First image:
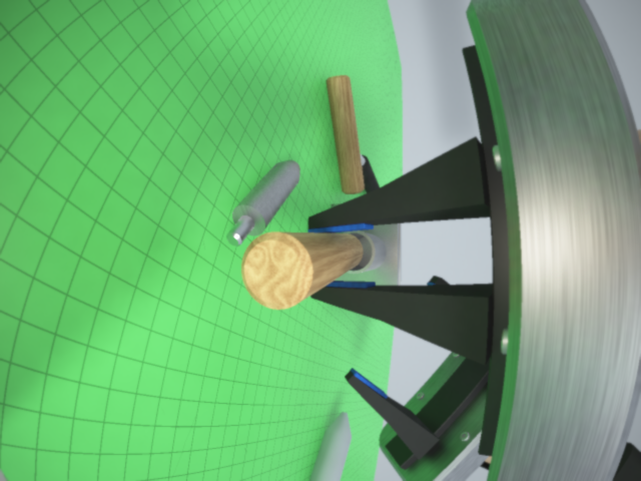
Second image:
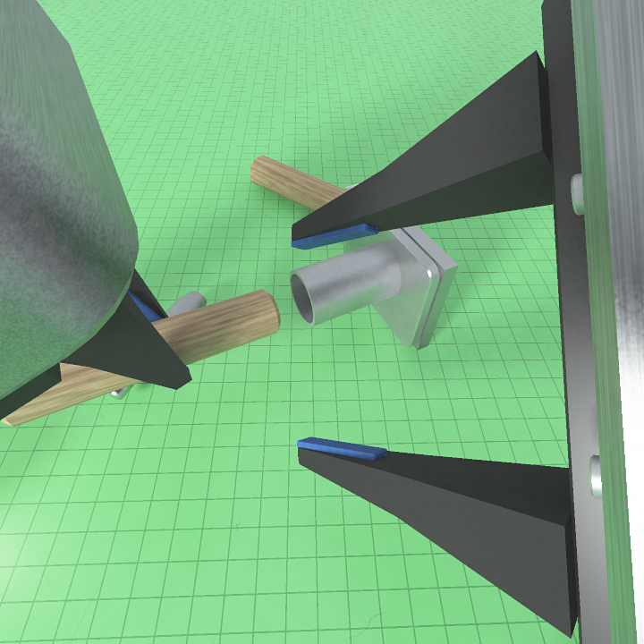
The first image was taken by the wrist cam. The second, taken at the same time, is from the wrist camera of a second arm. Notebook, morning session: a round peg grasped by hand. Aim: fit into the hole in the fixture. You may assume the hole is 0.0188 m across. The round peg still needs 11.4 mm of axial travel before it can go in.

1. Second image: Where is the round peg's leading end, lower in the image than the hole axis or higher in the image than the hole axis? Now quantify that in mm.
Lower, 0.3 mm

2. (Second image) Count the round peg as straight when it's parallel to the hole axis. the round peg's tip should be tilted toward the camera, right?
yes

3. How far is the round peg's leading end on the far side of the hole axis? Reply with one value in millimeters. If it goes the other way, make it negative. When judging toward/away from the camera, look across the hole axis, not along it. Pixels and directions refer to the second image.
0.6

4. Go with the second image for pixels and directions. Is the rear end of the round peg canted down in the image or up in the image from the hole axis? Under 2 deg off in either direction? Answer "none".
none

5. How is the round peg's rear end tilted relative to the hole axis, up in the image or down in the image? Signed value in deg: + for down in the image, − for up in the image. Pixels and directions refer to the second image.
-1
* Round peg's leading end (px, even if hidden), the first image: [345, 251]
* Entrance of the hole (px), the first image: [353, 251]
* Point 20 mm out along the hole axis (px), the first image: [341, 251]
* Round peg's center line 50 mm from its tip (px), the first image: [315, 259]
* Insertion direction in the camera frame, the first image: [0.33, 0.04, 0.94]
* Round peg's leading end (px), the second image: [272, 310]
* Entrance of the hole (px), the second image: [301, 298]
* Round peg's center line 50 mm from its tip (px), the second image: [124, 359]
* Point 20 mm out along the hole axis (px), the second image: [249, 317]
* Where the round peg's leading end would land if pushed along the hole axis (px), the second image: [301, 299]
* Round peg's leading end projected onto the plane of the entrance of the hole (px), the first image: [352, 251]
